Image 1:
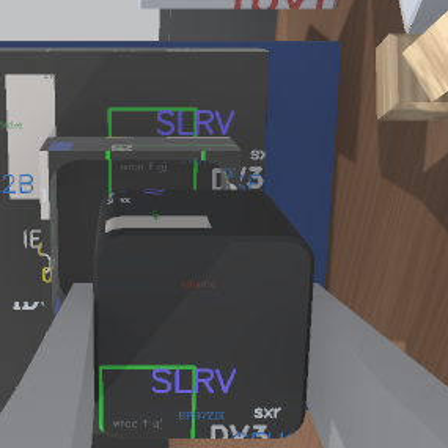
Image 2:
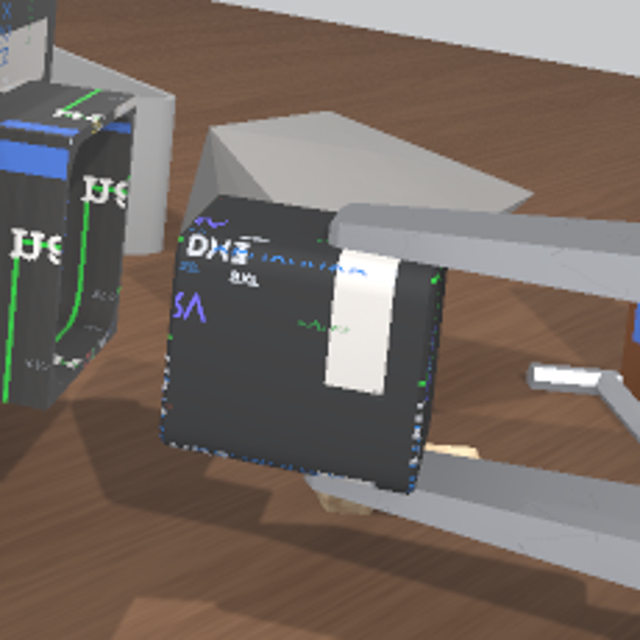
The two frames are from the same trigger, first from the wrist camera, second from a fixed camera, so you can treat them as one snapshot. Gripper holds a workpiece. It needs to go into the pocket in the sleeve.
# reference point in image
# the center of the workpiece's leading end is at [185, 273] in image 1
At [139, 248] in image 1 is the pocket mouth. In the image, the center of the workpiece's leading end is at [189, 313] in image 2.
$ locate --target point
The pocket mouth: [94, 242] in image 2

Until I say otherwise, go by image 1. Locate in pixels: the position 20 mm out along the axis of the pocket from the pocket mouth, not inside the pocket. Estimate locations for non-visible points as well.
[141, 270]

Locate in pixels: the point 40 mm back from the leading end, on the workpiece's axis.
[199, 332]

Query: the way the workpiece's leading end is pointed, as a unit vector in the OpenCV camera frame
[0.00, -0.27, 0.96]

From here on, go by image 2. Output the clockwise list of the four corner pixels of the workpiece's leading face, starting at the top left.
[218, 194], [201, 380], [158, 446], [176, 238]

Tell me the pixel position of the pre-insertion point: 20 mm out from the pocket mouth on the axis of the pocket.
[195, 259]

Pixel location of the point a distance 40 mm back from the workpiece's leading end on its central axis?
[403, 351]

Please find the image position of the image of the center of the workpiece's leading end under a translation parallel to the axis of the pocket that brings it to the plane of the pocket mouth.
[89, 296]

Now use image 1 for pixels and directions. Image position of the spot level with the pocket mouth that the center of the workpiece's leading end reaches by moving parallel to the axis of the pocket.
[180, 250]

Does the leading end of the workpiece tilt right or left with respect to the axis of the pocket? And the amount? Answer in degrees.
0°

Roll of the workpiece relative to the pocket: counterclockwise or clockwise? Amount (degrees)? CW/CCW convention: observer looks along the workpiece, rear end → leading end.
0°

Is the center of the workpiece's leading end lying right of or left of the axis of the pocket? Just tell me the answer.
Right

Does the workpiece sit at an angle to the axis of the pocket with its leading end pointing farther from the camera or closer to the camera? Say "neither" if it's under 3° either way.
neither

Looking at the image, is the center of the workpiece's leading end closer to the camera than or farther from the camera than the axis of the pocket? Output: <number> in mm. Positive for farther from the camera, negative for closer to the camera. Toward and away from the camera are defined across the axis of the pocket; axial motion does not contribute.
2
